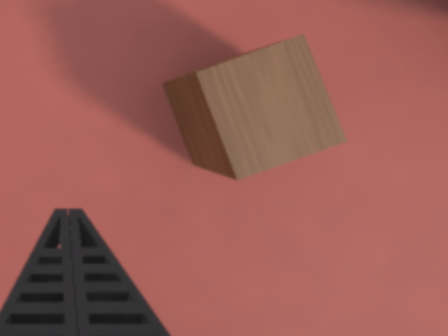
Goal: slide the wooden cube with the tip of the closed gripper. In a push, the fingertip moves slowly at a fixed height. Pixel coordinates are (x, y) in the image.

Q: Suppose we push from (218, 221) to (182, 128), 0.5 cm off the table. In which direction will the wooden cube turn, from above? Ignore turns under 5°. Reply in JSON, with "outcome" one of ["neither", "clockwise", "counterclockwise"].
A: {"outcome": "clockwise"}
